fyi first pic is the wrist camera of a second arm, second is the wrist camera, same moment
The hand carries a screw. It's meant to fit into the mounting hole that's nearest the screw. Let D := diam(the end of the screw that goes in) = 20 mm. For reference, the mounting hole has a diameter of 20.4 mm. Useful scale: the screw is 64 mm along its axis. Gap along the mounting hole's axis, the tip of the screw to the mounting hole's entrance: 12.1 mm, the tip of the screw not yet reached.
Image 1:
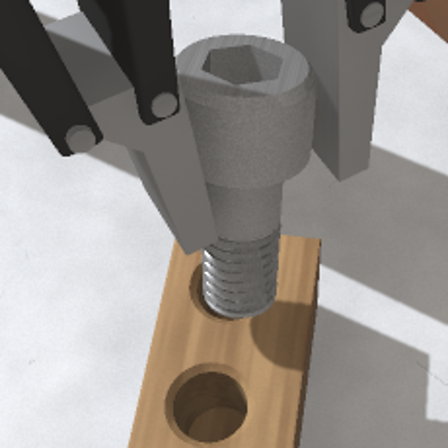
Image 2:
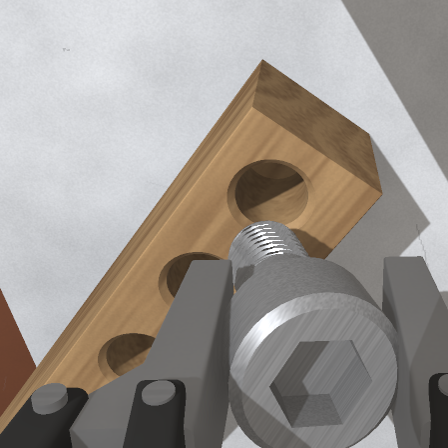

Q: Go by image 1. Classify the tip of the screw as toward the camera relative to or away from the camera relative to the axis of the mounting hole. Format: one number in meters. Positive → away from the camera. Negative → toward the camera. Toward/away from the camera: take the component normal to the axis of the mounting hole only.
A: -0.0099

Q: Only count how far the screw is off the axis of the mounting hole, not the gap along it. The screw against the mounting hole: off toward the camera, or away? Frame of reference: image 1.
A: toward the camera

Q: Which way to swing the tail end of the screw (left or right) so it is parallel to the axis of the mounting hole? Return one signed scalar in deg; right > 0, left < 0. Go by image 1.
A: -7

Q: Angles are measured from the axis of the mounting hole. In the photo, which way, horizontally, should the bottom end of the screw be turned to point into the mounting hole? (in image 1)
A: Right

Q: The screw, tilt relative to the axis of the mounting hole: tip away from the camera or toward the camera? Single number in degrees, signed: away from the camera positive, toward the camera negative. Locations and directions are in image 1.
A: -18
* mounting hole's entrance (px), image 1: (231, 285)
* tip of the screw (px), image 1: (239, 294)
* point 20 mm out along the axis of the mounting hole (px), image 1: (225, 248)
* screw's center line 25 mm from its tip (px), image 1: (241, 218)
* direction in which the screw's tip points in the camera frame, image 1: [-0.06, 0.67, 0.74]
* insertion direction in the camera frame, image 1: [0.00, 0.40, 0.92]
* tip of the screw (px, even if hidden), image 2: (264, 254)
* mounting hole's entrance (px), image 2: (271, 199)
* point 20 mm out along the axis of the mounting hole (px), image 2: (267, 239)
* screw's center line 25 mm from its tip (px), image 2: (281, 292)
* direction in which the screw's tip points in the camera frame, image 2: [-0.25, -0.19, 0.95]
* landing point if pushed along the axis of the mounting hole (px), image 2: (267, 230)
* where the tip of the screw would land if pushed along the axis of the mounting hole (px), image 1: (243, 314)

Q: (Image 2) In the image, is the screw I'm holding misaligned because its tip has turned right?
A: No

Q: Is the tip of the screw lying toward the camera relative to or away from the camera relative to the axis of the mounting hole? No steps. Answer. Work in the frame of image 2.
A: away

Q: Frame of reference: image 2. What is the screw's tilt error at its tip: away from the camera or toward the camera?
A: The tip is off by 16° away from the camera.
